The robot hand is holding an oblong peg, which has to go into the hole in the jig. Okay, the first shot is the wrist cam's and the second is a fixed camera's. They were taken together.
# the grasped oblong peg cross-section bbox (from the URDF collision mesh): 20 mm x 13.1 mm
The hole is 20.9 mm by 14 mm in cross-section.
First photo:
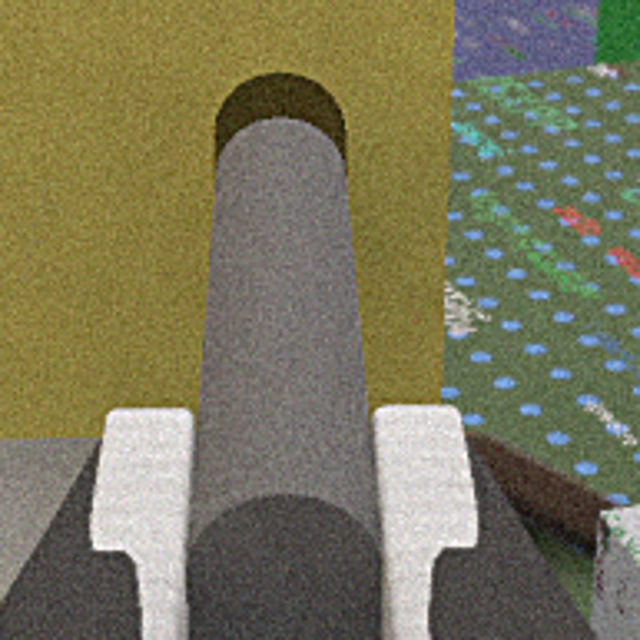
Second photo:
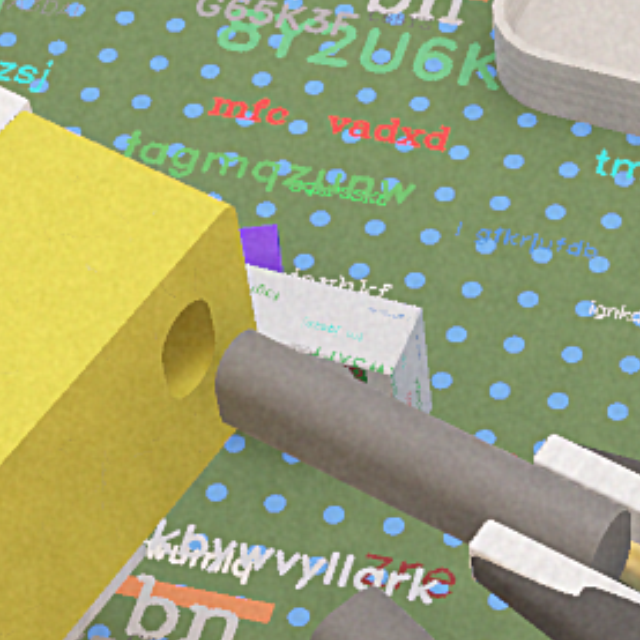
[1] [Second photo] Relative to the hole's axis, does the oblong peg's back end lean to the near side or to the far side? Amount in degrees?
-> 0°
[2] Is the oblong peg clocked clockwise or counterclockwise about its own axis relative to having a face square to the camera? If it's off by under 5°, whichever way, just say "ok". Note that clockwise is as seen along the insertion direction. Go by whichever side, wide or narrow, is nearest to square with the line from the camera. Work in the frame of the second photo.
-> clockwise
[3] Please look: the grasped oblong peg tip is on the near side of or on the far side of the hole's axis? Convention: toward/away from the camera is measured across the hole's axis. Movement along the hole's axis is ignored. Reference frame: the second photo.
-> far side
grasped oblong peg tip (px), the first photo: (280, 212)
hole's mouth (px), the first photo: (280, 167)
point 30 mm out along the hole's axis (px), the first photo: (281, 282)
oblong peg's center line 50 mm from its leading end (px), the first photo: (283, 452)
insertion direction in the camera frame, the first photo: [0.01, -0.47, 0.88]
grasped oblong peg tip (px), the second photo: (239, 377)
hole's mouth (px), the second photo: (189, 349)
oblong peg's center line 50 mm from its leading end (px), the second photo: (486, 498)
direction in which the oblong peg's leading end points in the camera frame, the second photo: [-0.84, -0.41, 0.36]
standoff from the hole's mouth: 10.6 mm
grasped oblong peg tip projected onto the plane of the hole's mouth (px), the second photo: (189, 352)
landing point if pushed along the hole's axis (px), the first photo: (280, 175)
